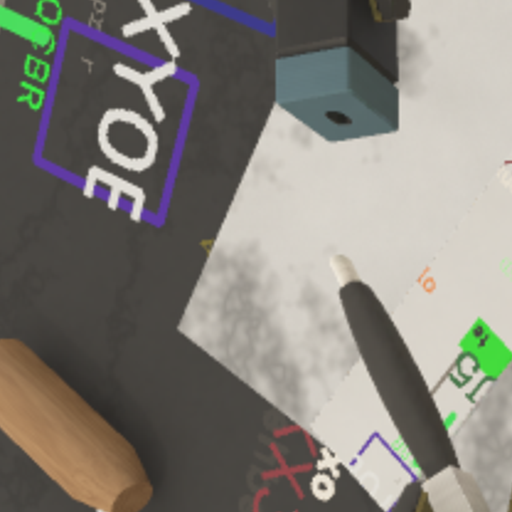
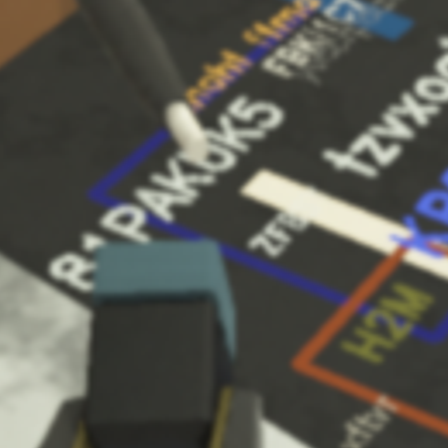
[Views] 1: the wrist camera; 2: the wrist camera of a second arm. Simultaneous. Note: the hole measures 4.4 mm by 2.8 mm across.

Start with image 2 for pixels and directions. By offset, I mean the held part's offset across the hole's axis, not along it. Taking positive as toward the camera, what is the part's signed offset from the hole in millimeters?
-3 mm
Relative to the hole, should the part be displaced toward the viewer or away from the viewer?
Toward the viewer
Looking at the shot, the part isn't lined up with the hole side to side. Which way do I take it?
Left
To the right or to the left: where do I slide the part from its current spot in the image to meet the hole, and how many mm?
To the left, 3 mm
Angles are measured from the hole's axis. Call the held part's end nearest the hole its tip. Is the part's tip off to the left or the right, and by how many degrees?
The right, 27°
